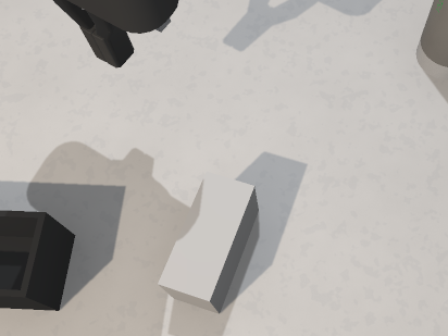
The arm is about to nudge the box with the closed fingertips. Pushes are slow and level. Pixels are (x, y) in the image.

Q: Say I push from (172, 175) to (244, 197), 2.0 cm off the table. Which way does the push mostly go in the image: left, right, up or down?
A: right

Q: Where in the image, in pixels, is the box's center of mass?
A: (213, 243)

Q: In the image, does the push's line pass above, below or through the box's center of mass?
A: Above it

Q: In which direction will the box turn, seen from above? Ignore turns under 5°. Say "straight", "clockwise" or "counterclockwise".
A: clockwise
